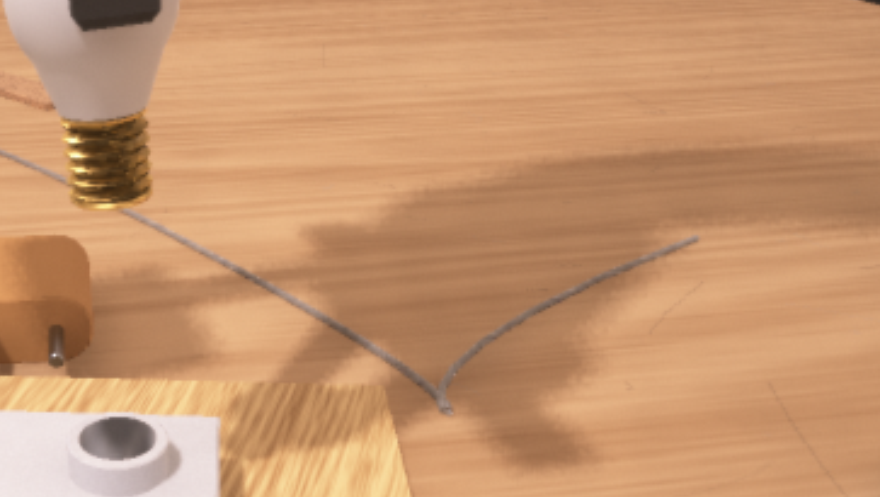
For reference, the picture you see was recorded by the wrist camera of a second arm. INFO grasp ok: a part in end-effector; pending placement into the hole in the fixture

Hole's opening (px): [117, 437]
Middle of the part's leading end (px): [111, 197]
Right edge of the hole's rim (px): [156, 436]
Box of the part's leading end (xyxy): [70, 183, 152, 212]
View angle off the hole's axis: 56°
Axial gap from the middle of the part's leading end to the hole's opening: 47 mm
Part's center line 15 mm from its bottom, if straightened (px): [108, 101]
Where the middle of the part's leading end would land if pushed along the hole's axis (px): [119, 438]
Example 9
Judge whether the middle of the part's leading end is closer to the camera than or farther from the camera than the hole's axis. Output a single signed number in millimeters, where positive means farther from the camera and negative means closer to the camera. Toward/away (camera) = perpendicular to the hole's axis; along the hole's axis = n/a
0
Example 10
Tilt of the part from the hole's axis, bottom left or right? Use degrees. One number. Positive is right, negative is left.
4
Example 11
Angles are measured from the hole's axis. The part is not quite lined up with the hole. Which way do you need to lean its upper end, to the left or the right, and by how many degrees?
To the right, 4°
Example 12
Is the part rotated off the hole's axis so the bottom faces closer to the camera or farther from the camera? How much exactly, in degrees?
1° closer
